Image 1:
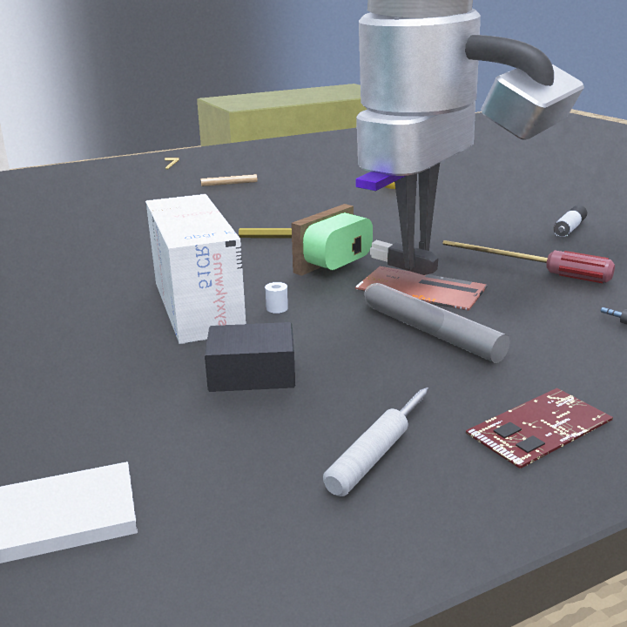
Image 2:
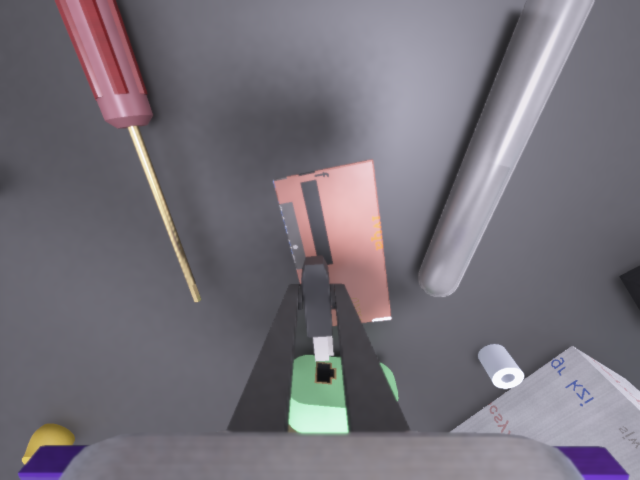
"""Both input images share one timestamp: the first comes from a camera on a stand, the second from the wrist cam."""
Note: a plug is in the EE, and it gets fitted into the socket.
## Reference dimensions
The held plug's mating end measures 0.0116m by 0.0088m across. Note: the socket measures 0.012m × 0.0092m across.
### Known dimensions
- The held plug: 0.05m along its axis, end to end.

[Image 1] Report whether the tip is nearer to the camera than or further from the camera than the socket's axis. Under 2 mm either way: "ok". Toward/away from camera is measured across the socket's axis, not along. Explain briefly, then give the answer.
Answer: Image 1: tip at [373, 248], socket at [357, 245]
Image 2: tip at [322, 352], socket at [323, 372]
Let g be the gap along the axis, d the offset away from image 1's camera, and s the offset downward in image 1
s ≈ -0.9 mm
In image 1 it looks 12.1 mm out along the axis: 0.81 g + 0.59 d = 12.1
In image 2 it looks -1.6 mm across the axis (right is positive): -0.92 d + 0.39 s = -1.6
Solving: g = 13.9 mm, d = 1.4 mm
Final answer: ok

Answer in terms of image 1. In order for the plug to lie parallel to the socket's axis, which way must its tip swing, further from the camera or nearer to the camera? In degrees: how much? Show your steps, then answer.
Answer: If it were straight, the plug would be seen about 55° from end-on
It's seen about 63° from end-on
Its back end leans 63 - 55 = 8° further from the camera, so its tip points nearer to the camera
Final answer: 8 deg further
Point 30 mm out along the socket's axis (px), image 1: [389, 254]
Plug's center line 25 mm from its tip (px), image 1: [403, 256]
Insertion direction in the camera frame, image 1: [-0.74, -0.28, 0.61]
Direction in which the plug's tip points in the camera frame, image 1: [-0.82, -0.28, 0.50]
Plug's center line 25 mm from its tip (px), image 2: [318, 310]
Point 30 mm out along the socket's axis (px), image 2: [327, 327]
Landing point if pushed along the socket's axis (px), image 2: [320, 372]
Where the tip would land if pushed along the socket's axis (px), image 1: [358, 244]

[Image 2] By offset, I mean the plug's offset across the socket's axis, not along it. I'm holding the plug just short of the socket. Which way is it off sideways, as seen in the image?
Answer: Left.
